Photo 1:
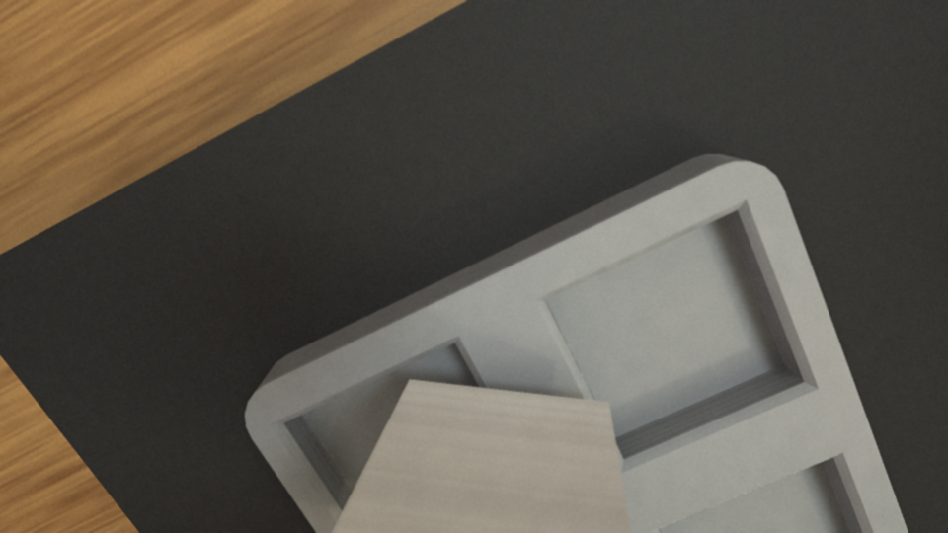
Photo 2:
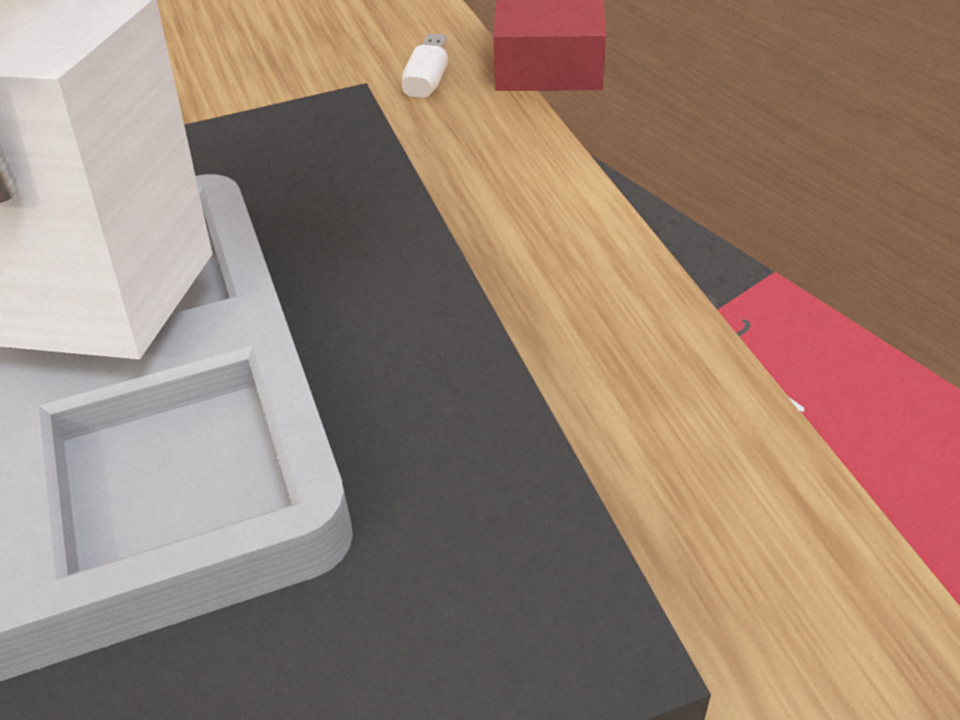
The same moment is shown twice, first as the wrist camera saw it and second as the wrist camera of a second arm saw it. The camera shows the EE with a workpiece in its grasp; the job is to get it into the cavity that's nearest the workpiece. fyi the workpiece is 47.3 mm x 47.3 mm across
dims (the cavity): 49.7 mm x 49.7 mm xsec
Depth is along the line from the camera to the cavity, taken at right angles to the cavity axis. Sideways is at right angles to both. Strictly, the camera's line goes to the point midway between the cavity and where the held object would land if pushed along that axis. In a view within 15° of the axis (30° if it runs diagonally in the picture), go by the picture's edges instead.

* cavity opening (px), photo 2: (125, 262)
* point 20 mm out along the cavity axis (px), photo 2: (103, 205)
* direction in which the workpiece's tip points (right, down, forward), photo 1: [0.13, -0.28, 0.95]
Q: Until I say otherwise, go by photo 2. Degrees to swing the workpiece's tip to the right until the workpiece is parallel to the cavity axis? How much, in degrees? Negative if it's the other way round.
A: 4
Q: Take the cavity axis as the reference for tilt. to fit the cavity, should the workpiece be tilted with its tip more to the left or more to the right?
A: right
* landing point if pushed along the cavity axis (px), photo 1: (499, 458)
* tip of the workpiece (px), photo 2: (93, 296)
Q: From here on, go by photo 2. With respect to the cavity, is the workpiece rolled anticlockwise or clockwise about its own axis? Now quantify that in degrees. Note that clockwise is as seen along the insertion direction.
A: clockwise, 30°
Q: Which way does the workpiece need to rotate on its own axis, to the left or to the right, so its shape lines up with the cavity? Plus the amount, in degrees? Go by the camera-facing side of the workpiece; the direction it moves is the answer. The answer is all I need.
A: right, 30°
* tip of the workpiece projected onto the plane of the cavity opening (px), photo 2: (102, 316)
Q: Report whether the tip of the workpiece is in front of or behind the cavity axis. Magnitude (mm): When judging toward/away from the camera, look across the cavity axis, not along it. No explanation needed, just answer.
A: in front, 19.5 mm
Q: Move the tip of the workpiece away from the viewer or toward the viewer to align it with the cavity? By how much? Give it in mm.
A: away, 19.5 mm
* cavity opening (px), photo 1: (413, 464)
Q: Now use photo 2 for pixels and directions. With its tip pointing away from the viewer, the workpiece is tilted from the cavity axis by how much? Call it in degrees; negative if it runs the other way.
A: -7
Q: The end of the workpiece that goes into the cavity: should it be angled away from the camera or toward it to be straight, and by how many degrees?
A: Away from the camera, 7°
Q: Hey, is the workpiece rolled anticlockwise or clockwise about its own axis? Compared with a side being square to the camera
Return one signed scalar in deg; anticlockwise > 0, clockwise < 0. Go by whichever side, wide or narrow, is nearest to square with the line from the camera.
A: -35
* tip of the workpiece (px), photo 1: (500, 475)
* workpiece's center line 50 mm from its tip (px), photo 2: (38, 120)
